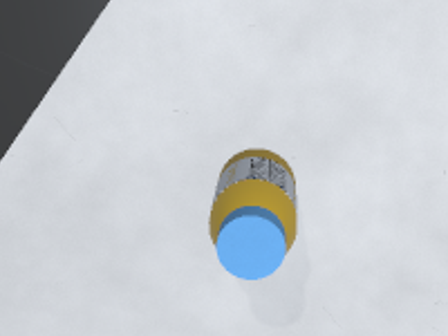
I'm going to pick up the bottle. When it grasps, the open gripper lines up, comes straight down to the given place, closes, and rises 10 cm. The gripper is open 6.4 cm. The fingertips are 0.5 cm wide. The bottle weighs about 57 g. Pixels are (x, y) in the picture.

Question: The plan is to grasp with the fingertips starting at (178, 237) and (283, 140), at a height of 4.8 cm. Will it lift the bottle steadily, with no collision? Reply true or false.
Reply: false
